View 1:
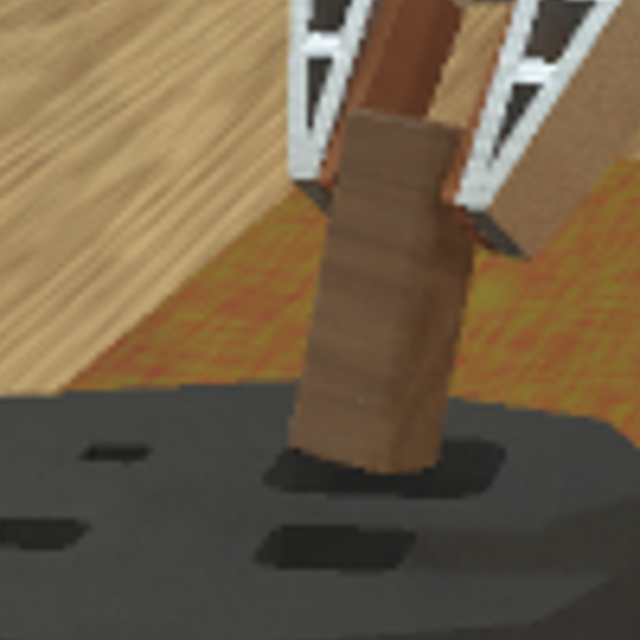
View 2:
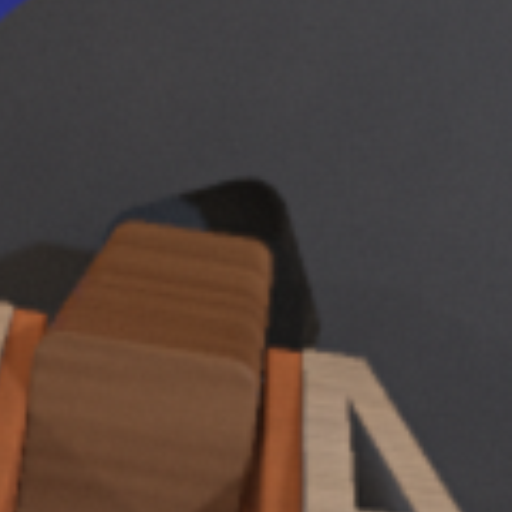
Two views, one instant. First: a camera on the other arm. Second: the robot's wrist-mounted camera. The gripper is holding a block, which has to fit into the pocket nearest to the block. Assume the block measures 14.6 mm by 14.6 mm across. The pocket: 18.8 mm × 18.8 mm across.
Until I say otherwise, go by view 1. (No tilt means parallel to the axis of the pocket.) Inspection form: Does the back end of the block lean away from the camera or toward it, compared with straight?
The back end leans 4.9° away from the camera.

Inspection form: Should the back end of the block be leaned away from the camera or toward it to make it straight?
The back end should be leaned 4.9° toward the camera.

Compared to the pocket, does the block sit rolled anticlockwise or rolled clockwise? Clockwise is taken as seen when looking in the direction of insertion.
Clockwise

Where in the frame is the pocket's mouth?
x=334, y=547

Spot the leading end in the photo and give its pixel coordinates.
x=362, y=458

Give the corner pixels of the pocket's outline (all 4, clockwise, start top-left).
x=277, y=522, x=419, y=529, x=396, y=573, x=245, y=566

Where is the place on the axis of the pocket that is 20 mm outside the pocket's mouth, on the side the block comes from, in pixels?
x=333, y=393

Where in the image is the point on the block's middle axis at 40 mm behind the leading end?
x=420, y=141

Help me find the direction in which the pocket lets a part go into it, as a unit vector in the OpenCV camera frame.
[-0.01, 0.96, 0.29]

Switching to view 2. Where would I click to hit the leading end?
x=183, y=309

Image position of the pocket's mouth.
x=210, y=287

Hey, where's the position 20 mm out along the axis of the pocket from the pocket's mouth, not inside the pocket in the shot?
x=226, y=299

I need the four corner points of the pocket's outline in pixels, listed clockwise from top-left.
x=92, y=218, x=275, y=167, x=330, y=356, x=143, y=409

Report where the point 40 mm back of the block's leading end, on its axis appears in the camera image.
x=137, y=447

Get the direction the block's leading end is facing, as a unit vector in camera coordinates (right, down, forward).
[0.15, -0.01, 0.99]

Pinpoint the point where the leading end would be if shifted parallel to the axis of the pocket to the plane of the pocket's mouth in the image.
x=177, y=301

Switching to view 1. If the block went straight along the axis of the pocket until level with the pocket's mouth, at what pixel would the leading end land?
x=362, y=547
